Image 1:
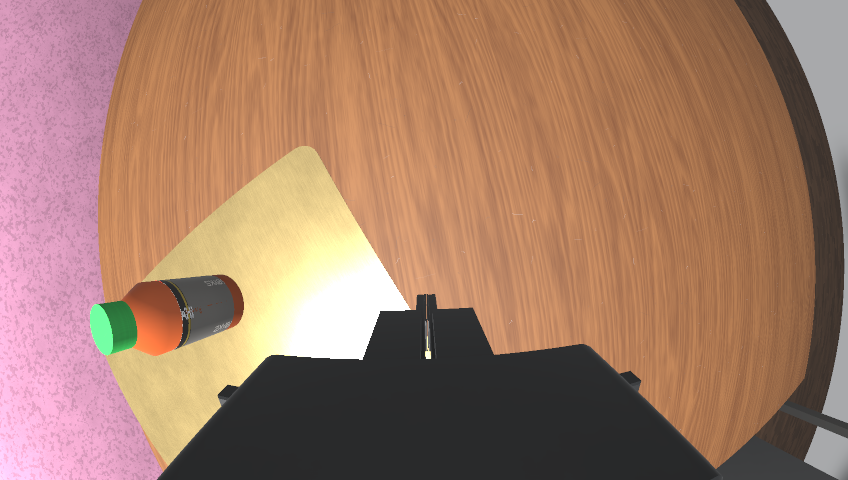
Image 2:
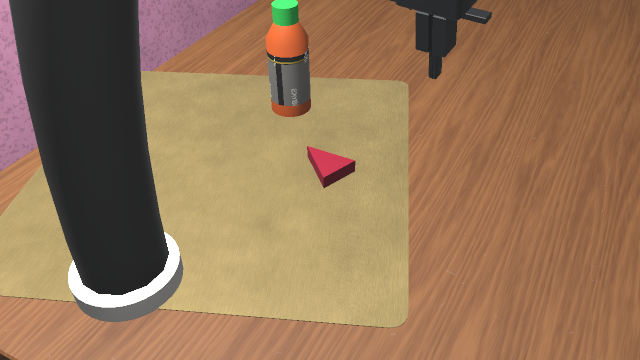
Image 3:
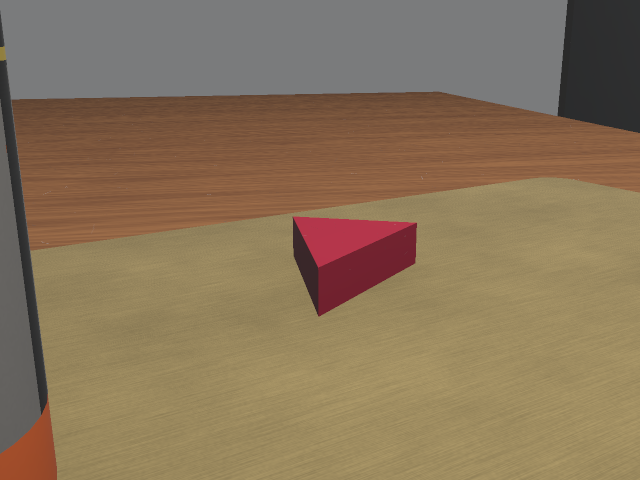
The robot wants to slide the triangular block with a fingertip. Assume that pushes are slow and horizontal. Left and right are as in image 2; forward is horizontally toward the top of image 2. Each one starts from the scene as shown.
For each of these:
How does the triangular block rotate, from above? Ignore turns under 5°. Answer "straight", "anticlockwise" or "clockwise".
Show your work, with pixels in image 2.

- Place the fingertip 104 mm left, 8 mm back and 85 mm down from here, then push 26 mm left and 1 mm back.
Center of mass: (328, 166)
Path: (329, 152) to (305, 153)
Looking along the push, its line passes 27 mm right of the center of mass.
Pushing on the right turns it counterclockwise.
Answer: anticlockwise

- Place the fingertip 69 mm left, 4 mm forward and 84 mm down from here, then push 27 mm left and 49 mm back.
Center of mass: (328, 166)
Path: (361, 144) to (337, 173)
Looking along the push, its line passes 13 mm left of the center of mass.
Pushing on the left turns it clockwise.
Answer: clockwise

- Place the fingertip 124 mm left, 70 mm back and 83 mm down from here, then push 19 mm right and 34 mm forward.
Center of mass: (328, 166)
Path: (309, 189) to (328, 167)
The line of the push goes through the center of mass.
The fingertip meets that side 44° from head-on, so it slides along it, and the force ends up right of the center of mass.
That turns it counterclockwise.
Answer: anticlockwise

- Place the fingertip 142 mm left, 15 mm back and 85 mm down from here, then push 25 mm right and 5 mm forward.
Center of mass: (328, 166)
Path: (293, 157) to (317, 154)
Looking along the push, its line passes 26 mm left of the center of mass.
Pushing on the left turns it clockwise.
Answer: clockwise

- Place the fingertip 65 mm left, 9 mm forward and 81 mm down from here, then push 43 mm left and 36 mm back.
Center of mass: (328, 166)
Path: (365, 139) to (325, 159)
Looking along the push, its line passes 9 mm right of the center of mass.
Pushing on the right turns it counterclockwise.
Answer: anticlockwise
